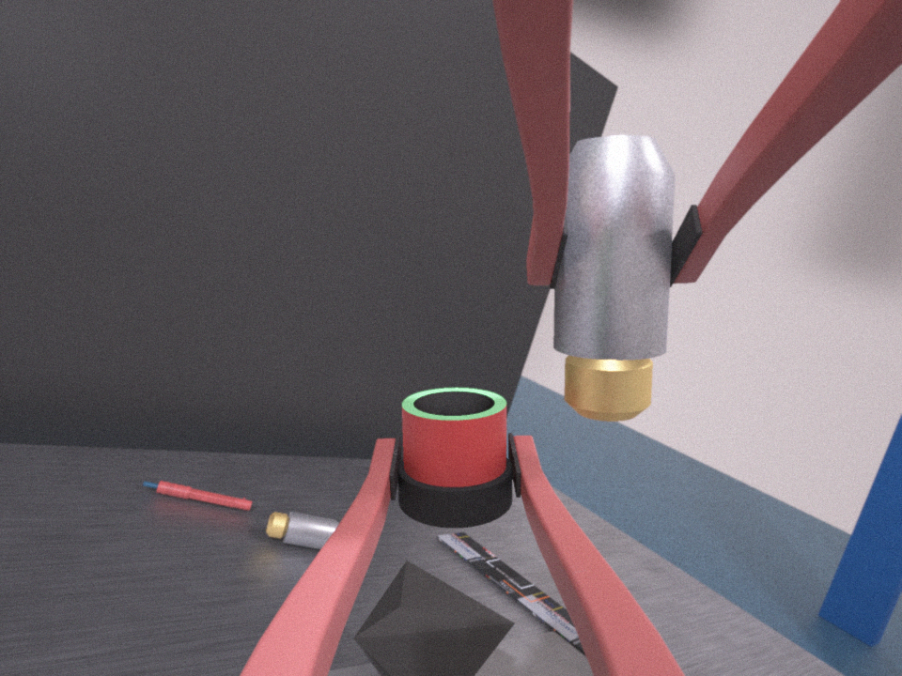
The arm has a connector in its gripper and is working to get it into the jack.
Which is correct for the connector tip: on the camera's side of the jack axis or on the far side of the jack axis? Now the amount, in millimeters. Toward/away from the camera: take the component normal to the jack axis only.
Camera's side, 4.5 mm

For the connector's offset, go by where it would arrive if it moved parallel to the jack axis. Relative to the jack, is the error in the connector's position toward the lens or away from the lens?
Toward the lens

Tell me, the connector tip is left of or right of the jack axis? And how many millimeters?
Right, 33.3 mm

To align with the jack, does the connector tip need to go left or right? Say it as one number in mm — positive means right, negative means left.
-33.3

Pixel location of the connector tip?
(606, 412)

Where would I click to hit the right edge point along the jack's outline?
(494, 403)

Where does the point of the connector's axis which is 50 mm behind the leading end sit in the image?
(614, 170)

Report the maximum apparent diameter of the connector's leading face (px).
60 px

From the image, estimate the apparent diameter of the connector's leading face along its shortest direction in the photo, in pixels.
18 px

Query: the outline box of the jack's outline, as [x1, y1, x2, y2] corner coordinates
[413, 391, 494, 416]

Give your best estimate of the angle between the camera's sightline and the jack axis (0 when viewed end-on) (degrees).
72.2°

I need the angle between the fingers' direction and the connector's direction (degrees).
53.5°

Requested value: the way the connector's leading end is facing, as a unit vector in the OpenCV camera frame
[0.02, 0.98, 0.19]

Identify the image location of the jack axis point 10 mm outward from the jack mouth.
(453, 360)

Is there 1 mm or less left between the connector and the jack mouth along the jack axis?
Yes

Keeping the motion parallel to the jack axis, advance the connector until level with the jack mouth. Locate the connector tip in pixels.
(606, 413)

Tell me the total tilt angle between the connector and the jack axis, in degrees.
0.8°
